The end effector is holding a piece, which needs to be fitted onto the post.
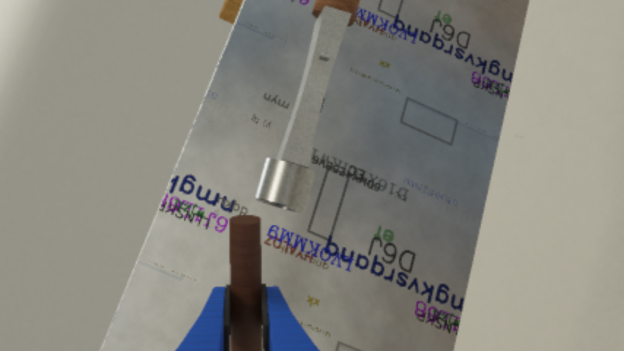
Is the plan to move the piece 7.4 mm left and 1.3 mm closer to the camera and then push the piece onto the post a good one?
No. Swing the piece's back end 17 deg left and 20 deg closer to the camera, pivoting on its leading end. Then make that move, and slide it straight on.
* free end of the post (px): x=245, y=219
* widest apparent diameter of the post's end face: 32 px
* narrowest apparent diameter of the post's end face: 10 px
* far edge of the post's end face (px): x=245, y=214
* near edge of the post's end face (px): x=244, y=224
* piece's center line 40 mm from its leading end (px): x=328, y=33
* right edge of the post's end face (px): x=260, y=219
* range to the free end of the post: 17.8 cm
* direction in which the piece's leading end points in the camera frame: [-0.28, 0.95, -0.14]
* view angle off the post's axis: 72 deg
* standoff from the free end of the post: 2.5 mm
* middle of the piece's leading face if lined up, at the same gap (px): x=244, y=208
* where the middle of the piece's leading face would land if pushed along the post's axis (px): x=279, y=217
